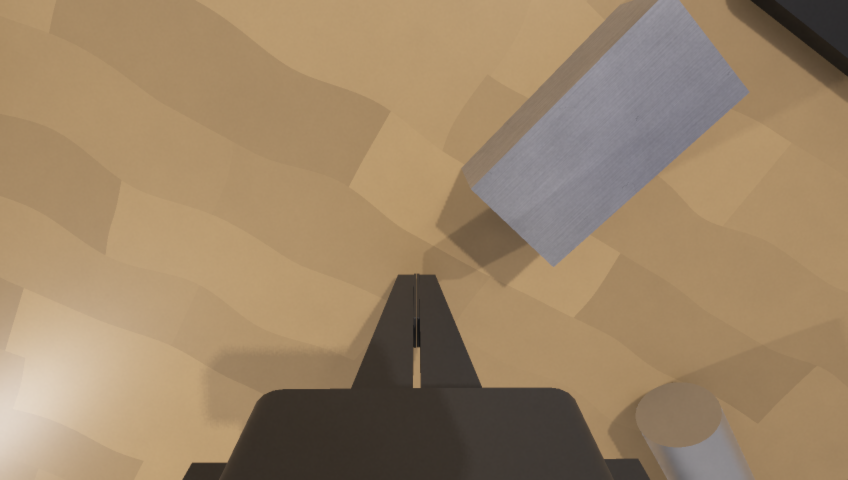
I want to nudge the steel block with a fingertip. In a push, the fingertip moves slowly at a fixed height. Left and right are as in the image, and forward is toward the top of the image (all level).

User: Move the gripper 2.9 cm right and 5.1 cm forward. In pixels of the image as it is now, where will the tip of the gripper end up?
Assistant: [502, 150]

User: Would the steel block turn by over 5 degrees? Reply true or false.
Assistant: true
